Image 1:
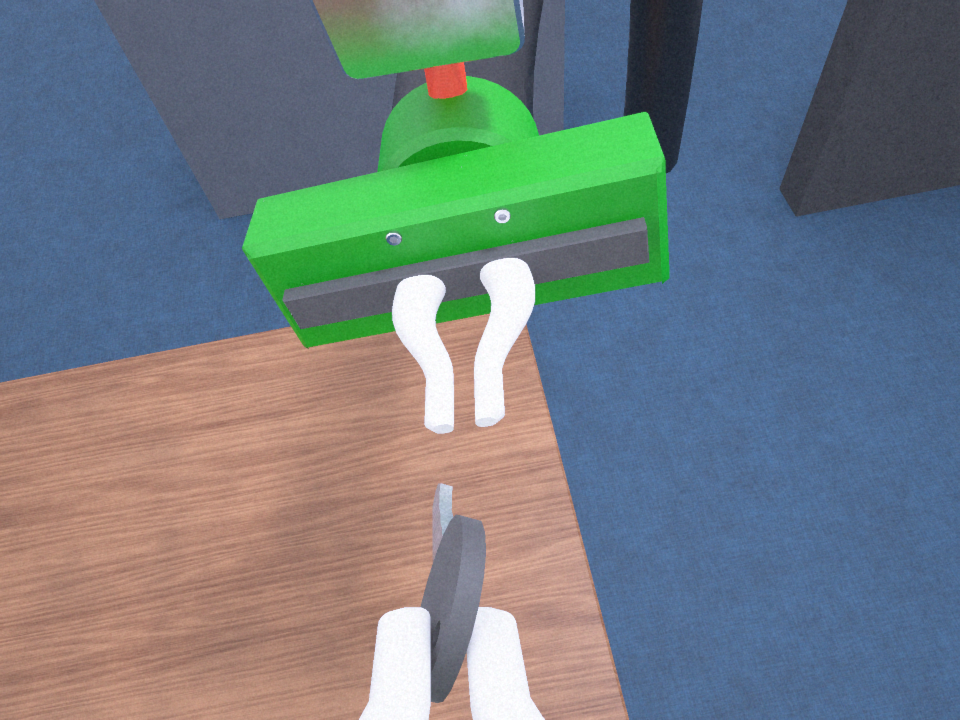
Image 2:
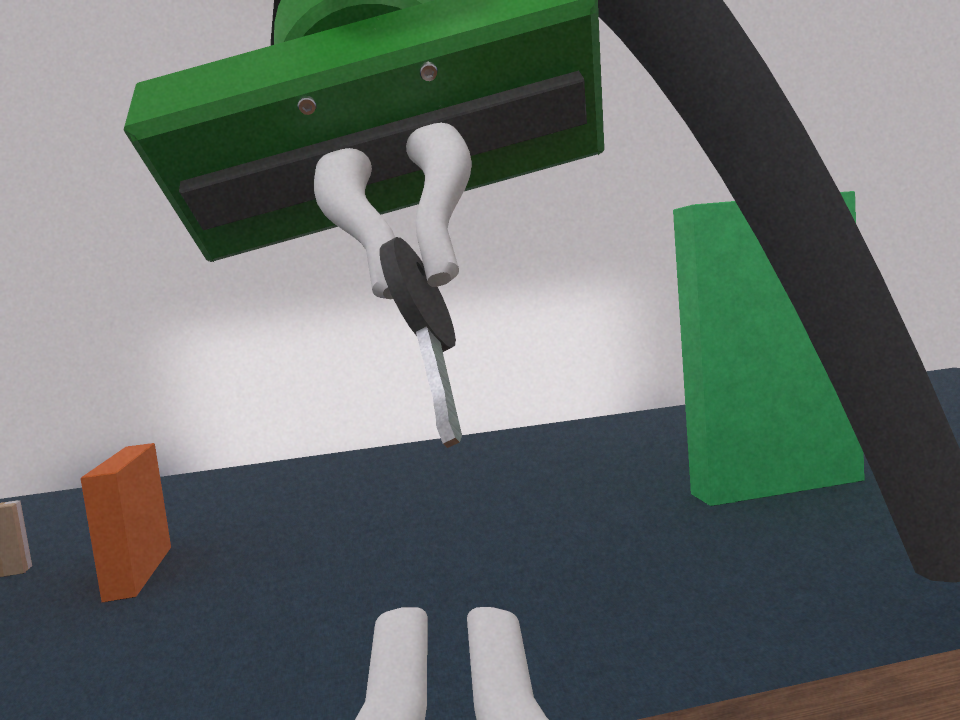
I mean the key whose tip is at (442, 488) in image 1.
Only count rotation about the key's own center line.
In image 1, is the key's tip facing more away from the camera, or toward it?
Away

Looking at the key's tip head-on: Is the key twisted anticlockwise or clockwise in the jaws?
Anticlockwise

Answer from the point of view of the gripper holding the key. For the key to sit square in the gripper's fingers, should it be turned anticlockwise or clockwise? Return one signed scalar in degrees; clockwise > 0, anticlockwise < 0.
-16

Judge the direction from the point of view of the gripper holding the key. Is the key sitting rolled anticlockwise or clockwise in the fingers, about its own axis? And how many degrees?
16 deg clockwise
